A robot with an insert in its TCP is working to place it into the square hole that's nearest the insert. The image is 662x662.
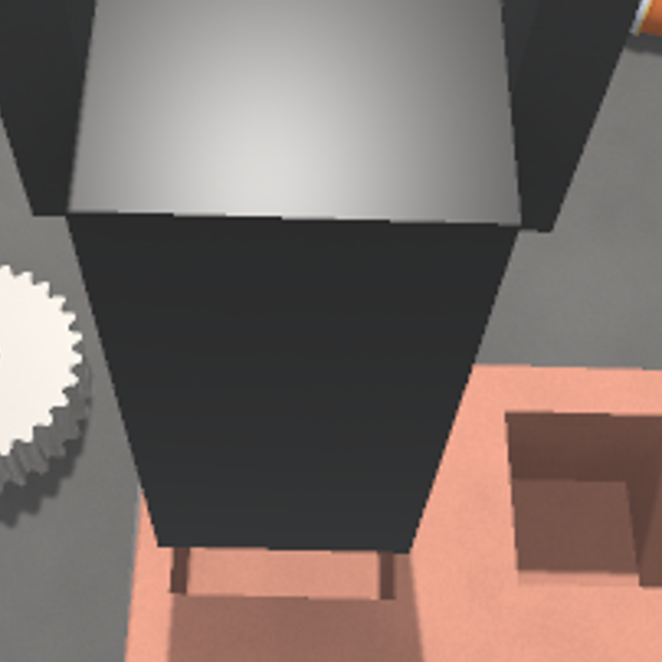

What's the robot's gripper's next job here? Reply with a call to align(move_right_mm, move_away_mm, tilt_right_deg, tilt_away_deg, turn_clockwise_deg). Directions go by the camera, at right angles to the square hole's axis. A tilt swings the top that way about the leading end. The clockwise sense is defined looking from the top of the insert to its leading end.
align(0.0, 0.0, 0, 0, 0)
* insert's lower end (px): (287, 432)
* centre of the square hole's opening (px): (285, 487)
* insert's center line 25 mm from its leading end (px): (289, 366)
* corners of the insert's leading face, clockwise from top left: (178, 323), (403, 330), (410, 553), (158, 546)
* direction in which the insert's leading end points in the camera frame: [-0.03, 0.53, 0.85]
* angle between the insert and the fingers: 0°
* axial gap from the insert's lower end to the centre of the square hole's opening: 0.0265 m
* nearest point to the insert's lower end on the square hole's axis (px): (287, 432)
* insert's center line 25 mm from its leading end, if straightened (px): (290, 366)
